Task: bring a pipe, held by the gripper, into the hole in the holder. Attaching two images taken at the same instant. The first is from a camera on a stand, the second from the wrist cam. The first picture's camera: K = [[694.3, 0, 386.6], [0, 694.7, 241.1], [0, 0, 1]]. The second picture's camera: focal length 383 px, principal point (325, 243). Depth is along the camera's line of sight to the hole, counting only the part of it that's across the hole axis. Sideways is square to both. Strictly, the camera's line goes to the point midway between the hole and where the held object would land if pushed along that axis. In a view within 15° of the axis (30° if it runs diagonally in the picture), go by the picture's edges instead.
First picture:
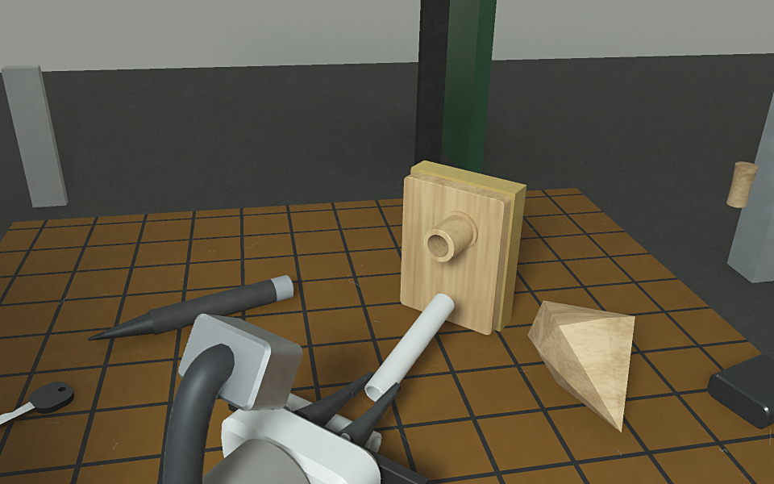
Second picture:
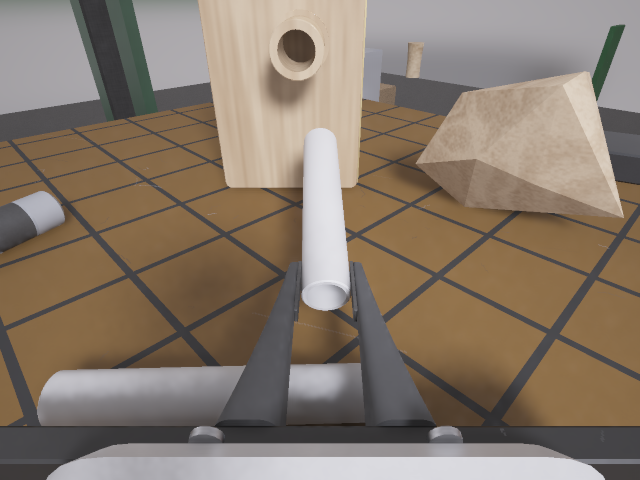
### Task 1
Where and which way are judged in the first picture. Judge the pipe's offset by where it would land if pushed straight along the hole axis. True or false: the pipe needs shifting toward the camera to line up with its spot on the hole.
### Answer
True
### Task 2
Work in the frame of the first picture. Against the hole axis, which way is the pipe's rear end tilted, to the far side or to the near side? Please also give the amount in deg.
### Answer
far side, 8°
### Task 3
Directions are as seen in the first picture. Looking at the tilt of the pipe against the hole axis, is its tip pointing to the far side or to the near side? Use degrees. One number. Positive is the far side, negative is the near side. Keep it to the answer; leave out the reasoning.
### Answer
-8
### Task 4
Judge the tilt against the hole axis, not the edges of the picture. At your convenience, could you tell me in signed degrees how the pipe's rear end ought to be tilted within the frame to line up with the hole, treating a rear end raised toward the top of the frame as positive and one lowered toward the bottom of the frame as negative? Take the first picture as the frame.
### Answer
+9°
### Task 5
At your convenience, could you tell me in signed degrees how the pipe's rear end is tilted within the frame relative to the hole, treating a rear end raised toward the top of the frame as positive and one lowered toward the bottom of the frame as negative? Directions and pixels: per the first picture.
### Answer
-9°
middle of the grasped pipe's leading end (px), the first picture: (444, 302)
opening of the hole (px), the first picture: (438, 246)
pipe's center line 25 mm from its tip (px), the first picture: (424, 329)
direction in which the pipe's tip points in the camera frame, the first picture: [0.52, -0.56, 0.65]
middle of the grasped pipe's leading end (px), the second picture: (320, 143)
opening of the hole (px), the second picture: (296, 51)
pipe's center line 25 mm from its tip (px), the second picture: (321, 179)
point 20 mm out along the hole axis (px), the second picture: (292, 58)
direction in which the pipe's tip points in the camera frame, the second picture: [-0.03, -0.71, 0.70]
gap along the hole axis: 4 mm
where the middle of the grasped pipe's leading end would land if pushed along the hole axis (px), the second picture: (320, 139)
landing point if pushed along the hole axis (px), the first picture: (447, 299)
